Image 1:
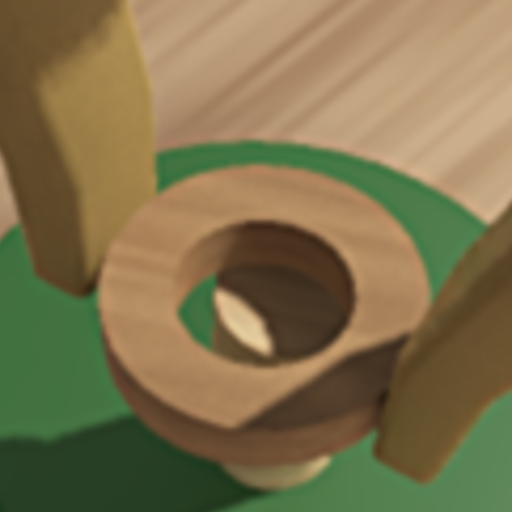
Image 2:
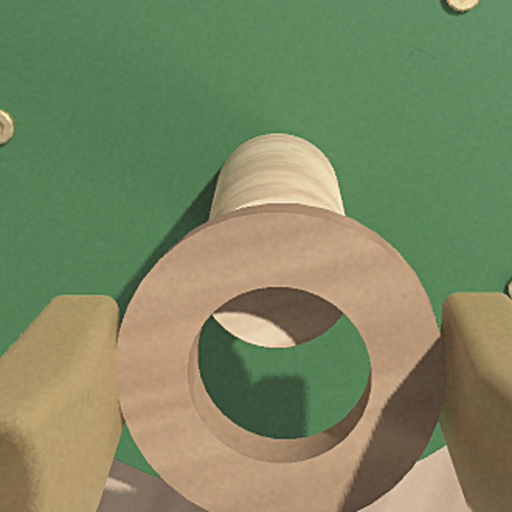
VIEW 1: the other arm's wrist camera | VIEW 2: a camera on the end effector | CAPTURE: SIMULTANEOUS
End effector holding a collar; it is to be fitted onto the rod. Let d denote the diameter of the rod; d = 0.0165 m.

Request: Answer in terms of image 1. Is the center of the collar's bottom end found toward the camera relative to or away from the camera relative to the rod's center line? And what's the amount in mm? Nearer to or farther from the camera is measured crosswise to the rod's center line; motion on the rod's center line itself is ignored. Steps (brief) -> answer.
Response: Image 1: leading end at [261, 333], rod at [292, 288]
Image 2: leading end at [283, 357], rod at [277, 274]
Let g be the gap along the axis, d the offset away from image 1's camera, and s the offset to the right in image 1
s ≈ -2.7 mm
In image 1 it looks -4.9 mm out along the axis: 0.52 g + 0.85 d + 0.01 s = -4.9
In image 2 it looks 8.6 mm out along the axis: 0.32 g - 0.87 d - 0.38 s = 8.6
Solving: g = 3.0 mm, d = -7.6 mm
Answer: Toward, 7.6 mm
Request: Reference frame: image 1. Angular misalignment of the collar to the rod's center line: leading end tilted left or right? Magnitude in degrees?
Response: Right, 1 degree
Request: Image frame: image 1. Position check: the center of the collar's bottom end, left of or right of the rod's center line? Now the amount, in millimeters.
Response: Left, 2.7 mm
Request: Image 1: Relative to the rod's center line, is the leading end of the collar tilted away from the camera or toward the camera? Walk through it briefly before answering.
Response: Leading end at [261, 333]
10 mm back along its center line: [266, 269]
If it were straight, that would be at [266, 281]
The difference has a component of 12.2 px away from the camera
At about 9.11 px/mm, that's 12.2 / 9.11 = 1.3 mm
Its tail end leans asin(1.3 / 10) = 7° that way, so its leading end points toward the camera
Answer: Toward
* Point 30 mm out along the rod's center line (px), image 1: [318, 105]
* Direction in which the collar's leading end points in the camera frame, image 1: [-0.01, 0.43, 0.90]
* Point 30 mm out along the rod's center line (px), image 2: [277, 397]
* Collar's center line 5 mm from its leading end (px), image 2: [280, 372]
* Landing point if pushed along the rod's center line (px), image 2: [283, 346]
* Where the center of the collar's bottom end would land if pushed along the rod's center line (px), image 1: [259, 349]
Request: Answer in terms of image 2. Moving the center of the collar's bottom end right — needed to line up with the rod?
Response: No
